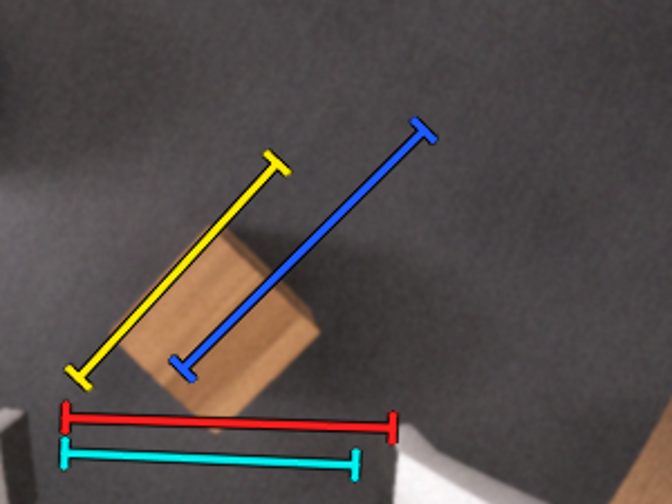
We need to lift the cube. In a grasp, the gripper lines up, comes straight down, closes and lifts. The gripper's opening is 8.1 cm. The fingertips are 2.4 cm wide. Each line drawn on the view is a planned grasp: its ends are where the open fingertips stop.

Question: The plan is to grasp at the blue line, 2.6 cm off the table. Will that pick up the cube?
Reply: No
